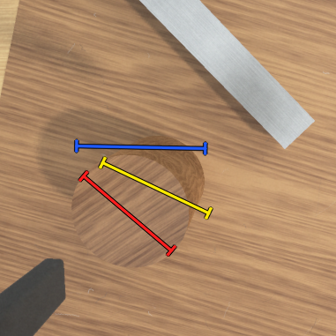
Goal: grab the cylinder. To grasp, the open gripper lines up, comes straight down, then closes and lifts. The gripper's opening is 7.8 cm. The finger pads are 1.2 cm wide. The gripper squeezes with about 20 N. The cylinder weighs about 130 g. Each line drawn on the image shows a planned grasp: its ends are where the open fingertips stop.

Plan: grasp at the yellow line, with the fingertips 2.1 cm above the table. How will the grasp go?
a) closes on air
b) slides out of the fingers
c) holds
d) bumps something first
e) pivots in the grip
c
